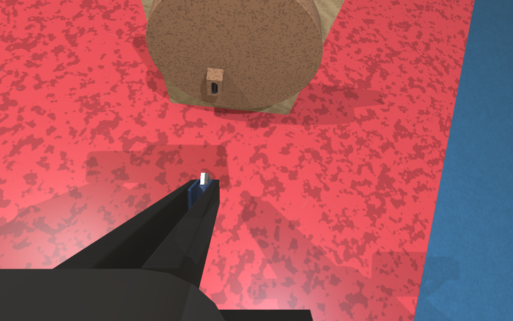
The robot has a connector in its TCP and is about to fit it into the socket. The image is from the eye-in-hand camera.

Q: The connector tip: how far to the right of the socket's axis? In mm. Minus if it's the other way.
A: 1

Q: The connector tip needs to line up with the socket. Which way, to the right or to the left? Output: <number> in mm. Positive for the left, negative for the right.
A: 1

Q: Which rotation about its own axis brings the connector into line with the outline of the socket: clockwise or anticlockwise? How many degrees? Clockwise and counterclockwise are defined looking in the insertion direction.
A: 8 degrees clockwise

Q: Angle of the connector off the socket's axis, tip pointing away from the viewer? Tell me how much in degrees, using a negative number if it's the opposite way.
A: -4

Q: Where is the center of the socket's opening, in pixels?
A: [214, 88]

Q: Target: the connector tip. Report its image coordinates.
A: [206, 174]

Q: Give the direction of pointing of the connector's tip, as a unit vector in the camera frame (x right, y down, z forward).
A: [0.00, -0.95, 0.31]

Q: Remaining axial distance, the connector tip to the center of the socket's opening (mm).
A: 74 mm

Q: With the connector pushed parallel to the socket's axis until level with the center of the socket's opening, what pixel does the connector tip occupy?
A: [215, 89]
